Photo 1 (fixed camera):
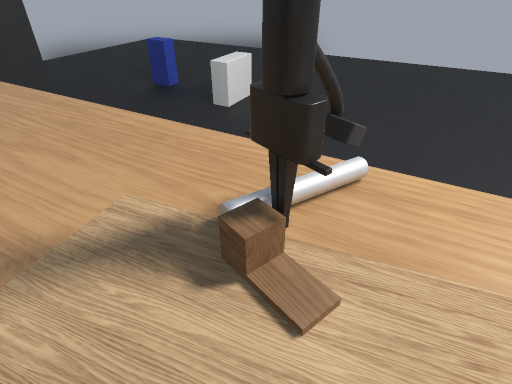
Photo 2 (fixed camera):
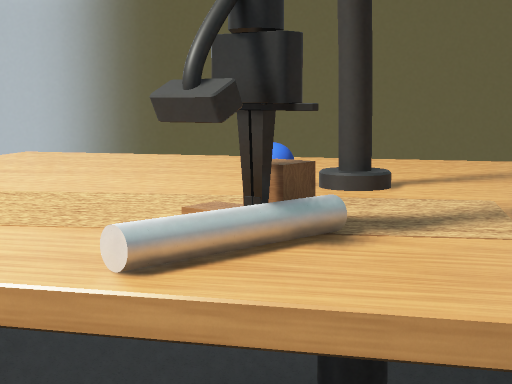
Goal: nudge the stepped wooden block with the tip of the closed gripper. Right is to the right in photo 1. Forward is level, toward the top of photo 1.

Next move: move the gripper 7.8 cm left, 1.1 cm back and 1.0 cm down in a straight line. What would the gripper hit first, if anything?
The stepped wooden block
